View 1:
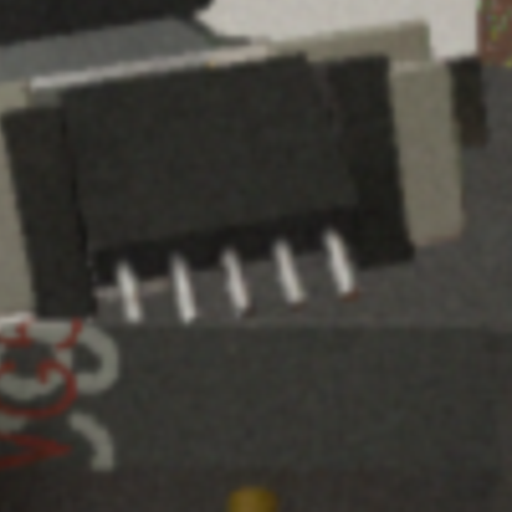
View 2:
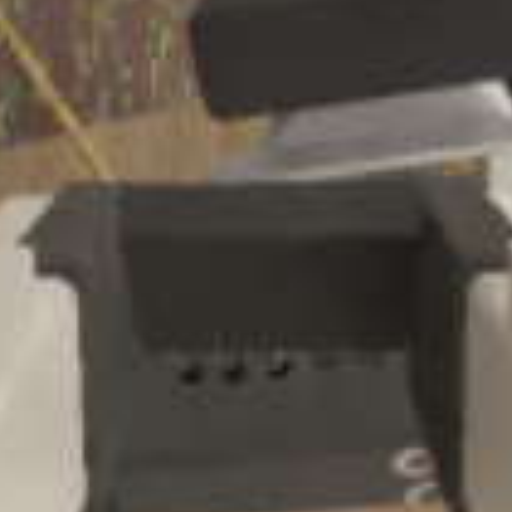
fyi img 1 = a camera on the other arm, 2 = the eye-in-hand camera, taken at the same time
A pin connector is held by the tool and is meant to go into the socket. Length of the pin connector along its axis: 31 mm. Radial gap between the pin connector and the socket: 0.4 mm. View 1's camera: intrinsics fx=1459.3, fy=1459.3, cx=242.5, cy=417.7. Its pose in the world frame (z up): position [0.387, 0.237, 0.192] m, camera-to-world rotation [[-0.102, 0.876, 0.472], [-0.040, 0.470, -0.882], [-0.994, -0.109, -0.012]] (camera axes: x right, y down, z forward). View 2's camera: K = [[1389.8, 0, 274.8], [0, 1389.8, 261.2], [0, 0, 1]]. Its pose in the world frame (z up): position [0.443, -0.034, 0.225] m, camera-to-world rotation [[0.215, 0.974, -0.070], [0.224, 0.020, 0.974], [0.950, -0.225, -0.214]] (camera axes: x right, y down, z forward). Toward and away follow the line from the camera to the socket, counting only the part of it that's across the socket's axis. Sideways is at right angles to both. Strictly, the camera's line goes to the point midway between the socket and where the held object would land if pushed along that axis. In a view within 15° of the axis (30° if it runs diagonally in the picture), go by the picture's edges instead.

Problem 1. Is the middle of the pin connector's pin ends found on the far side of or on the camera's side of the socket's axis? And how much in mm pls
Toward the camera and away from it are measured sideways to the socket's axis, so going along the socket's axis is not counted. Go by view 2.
2.2 mm to the camera's side

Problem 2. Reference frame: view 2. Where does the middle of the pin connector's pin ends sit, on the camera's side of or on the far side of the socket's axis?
Camera's side

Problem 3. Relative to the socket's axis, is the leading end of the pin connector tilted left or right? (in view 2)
Left

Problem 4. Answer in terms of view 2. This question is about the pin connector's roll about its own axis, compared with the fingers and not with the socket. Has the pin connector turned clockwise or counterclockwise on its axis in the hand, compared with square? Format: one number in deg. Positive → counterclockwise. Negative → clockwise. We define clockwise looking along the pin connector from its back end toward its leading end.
0

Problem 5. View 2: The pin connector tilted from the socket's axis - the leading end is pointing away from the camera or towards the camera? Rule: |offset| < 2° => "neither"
Away

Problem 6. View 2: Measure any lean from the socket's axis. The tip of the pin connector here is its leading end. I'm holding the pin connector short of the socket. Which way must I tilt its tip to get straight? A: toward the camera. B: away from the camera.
A
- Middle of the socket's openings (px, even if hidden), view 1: (252, 344)
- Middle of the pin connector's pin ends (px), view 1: (246, 314)
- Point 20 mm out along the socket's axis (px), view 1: (251, 174)
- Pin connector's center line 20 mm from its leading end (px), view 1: (203, 164)
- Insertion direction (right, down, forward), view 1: [0.00, 0.86, -0.51]
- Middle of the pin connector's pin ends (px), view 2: (272, 361)
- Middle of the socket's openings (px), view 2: (277, 365)
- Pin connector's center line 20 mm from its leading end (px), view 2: (271, 271)
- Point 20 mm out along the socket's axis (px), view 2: (233, 269)
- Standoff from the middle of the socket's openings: 4.8 mm
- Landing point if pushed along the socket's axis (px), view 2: (282, 382)
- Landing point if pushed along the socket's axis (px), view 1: (246, 357)
